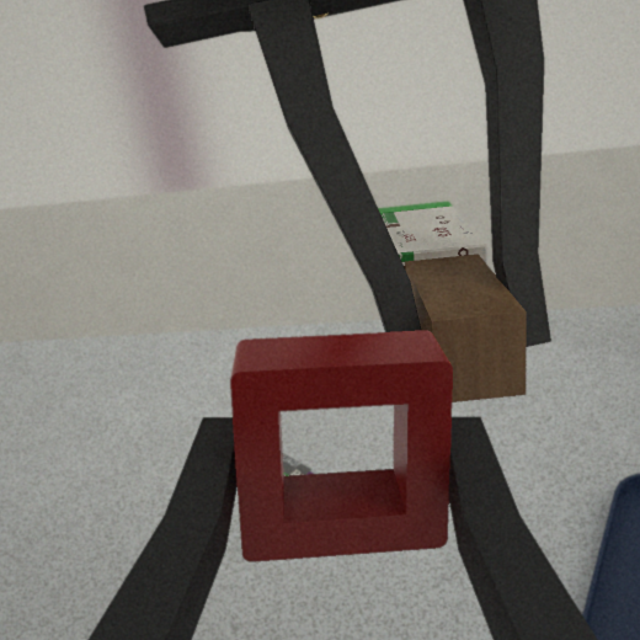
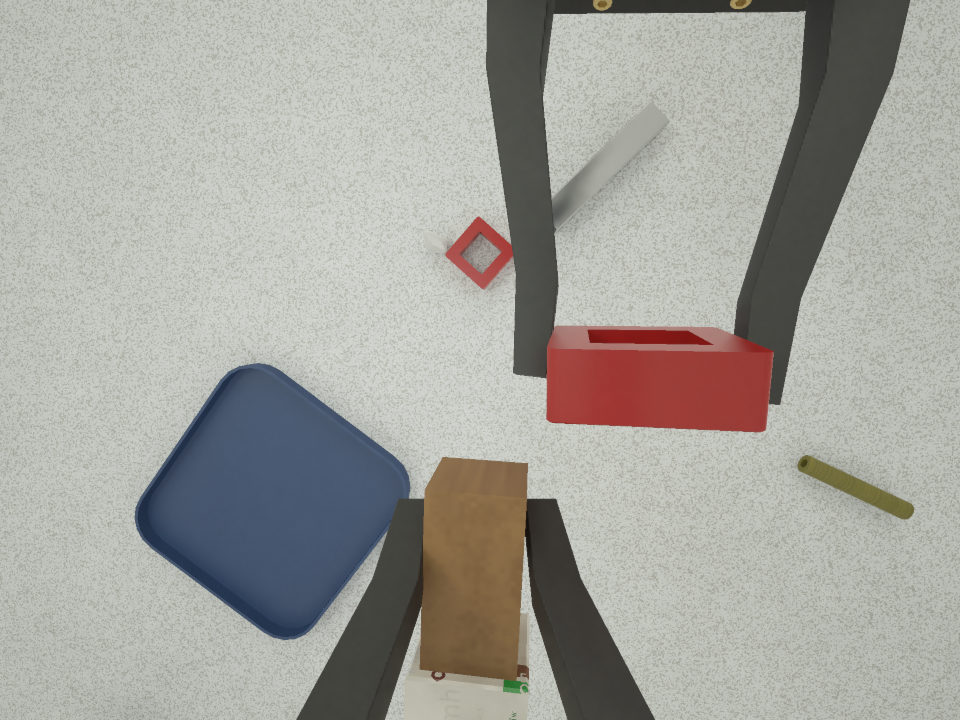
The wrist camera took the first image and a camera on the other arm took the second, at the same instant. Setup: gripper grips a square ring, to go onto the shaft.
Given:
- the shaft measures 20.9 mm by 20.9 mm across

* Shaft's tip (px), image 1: (480, 359)
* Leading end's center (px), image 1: (337, 423)
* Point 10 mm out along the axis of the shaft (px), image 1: (492, 381)
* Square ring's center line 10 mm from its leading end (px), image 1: (342, 452)
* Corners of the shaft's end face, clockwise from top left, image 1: (431, 321), (526, 311), (526, 394), (436, 404)
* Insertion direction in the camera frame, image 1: [-0.03, -0.30, 0.95]
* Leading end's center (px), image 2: (639, 400)
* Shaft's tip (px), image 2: (480, 475)
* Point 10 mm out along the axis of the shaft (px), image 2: (482, 432)
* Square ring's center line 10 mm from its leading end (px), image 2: (642, 354)
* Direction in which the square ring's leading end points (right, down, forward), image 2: [0.01, 0.98, 0.18]
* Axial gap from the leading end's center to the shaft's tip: 19.2 mm
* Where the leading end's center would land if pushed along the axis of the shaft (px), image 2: (632, 487)
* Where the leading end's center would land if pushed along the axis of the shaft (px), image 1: (334, 374)

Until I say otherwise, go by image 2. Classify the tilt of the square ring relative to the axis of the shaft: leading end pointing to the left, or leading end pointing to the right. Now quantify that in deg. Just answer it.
Right, 3°

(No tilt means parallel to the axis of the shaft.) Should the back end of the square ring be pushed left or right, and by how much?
Right, 3°

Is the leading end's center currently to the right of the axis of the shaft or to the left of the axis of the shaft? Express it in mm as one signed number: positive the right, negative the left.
+33.1

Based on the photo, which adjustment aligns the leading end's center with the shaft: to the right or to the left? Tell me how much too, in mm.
Left, 33.1 mm

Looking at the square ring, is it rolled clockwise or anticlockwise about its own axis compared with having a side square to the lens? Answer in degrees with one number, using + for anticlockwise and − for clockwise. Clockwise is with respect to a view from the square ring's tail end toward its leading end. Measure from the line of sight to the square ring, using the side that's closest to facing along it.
+7

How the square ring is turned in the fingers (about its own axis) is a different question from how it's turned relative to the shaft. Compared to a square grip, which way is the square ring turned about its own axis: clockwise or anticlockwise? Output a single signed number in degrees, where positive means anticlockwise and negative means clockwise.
0

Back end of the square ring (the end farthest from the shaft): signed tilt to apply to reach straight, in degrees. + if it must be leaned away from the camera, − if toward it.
3°

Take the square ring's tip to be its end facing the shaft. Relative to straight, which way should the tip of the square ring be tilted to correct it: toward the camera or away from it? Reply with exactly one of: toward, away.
toward

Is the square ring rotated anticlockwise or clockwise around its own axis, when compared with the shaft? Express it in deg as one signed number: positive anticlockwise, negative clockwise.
-5

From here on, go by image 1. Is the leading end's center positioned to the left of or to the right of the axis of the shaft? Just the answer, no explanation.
Left
